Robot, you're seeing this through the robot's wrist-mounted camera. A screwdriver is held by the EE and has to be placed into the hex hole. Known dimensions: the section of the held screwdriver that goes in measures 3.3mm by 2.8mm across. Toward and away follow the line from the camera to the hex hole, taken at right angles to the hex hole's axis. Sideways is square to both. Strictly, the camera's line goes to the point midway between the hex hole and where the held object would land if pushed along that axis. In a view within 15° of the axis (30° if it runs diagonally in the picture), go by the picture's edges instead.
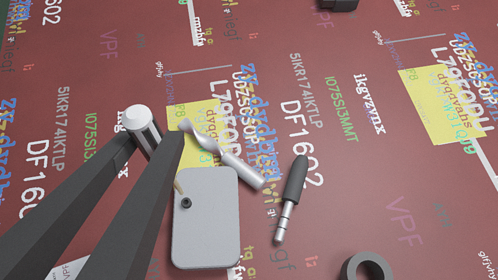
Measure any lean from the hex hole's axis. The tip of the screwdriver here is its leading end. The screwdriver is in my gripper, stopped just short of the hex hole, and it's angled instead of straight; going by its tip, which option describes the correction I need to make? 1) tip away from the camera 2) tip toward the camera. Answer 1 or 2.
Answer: 1
